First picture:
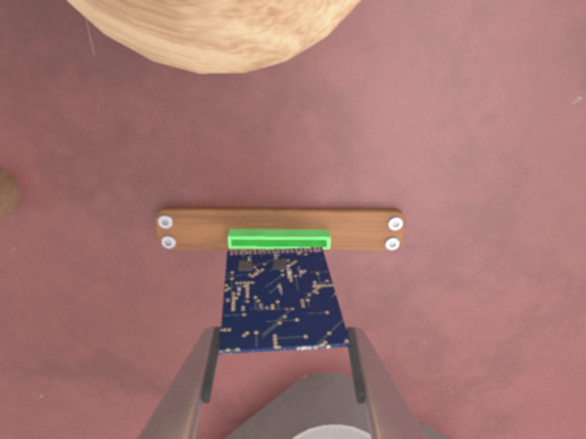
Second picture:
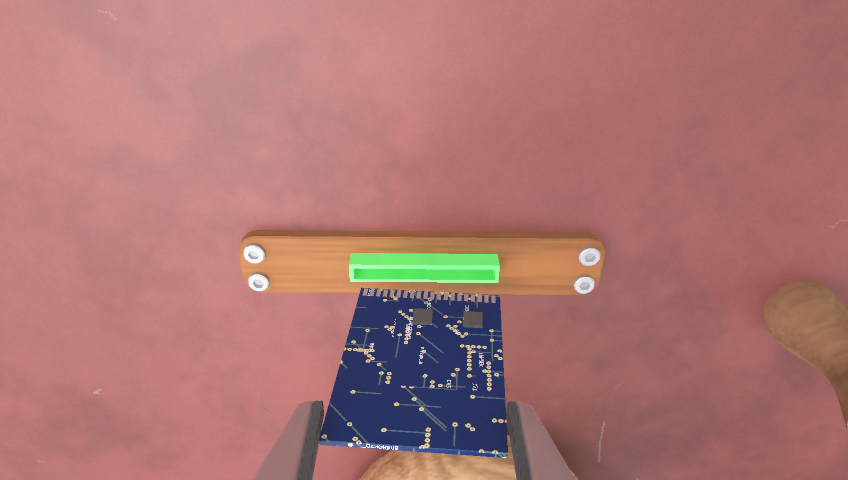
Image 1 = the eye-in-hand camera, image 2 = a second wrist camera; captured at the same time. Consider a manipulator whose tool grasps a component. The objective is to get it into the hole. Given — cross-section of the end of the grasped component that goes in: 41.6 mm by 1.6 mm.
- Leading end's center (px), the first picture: (275, 249)
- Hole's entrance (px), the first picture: (279, 243)
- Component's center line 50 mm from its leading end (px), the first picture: (283, 331)
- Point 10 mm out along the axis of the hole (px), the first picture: (278, 255)
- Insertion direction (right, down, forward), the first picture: [-0.01, -0.48, 0.88]
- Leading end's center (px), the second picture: (430, 293)
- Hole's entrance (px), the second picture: (424, 274)
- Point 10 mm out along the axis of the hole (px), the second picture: (424, 293)
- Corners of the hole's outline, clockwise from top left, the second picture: (352, 268), (495, 269), (494, 280), (353, 279)
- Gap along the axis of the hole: 7.8 mm
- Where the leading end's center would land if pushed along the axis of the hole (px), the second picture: (429, 278)
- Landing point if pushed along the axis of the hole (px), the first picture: (275, 240)
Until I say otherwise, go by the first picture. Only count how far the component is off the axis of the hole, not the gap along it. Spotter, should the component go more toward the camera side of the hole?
No
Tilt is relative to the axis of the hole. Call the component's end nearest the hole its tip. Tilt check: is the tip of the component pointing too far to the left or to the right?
left
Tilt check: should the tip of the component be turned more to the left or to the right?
right
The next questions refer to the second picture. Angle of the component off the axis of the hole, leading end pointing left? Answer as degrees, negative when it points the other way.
-5
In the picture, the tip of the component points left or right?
right
